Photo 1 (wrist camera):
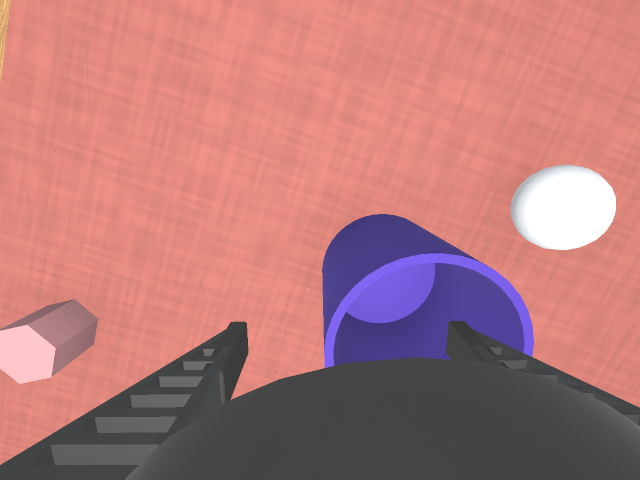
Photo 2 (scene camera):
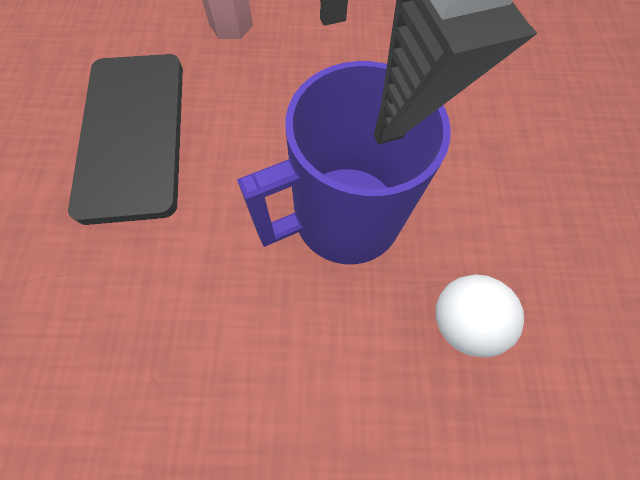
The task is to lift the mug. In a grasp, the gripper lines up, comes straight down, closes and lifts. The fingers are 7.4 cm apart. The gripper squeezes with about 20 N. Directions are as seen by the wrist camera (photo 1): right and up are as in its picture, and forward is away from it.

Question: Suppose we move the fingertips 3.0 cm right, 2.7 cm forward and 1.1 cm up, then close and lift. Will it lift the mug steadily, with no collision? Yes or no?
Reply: No

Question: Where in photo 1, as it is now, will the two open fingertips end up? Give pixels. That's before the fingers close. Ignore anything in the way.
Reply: (326, 295) and (489, 294)

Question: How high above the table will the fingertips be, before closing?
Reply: 7.1 cm
